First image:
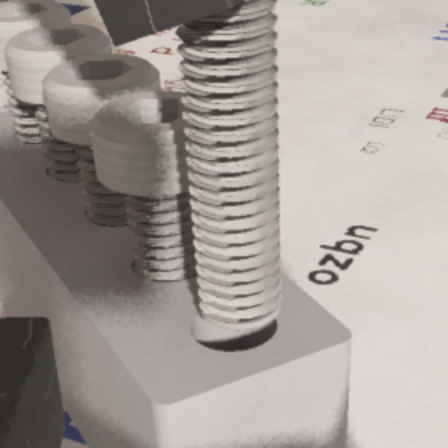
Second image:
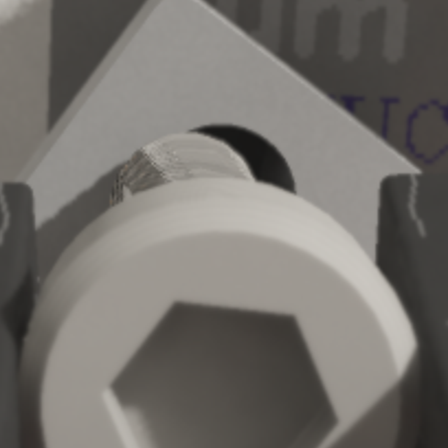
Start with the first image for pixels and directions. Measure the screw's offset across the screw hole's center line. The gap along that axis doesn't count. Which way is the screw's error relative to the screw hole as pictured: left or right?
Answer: Right
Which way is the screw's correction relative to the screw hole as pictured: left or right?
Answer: Left
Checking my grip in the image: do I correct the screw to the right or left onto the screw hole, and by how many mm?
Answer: Left, 1.5 mm
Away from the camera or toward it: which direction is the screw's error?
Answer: Away from the camera.
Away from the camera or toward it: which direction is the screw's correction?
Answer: Toward the camera.
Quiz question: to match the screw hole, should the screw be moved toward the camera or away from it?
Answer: Toward it
